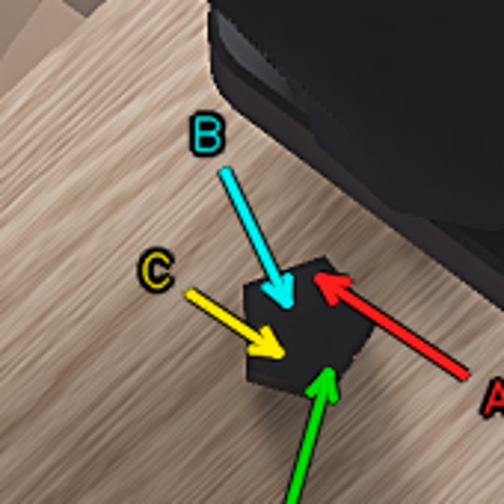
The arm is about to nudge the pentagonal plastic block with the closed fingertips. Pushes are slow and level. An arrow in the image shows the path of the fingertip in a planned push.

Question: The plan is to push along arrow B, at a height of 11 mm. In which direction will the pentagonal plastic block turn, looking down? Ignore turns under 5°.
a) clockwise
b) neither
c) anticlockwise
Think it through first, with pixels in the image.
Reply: The push goes from (225, 171) to (287, 303).
In the image, it goes mostly down.
The center of mass is at (302, 332).
The push's line passes through the center of mass.
Pushing down, through the center of mass, slides it with almost no turn.
Answer: b
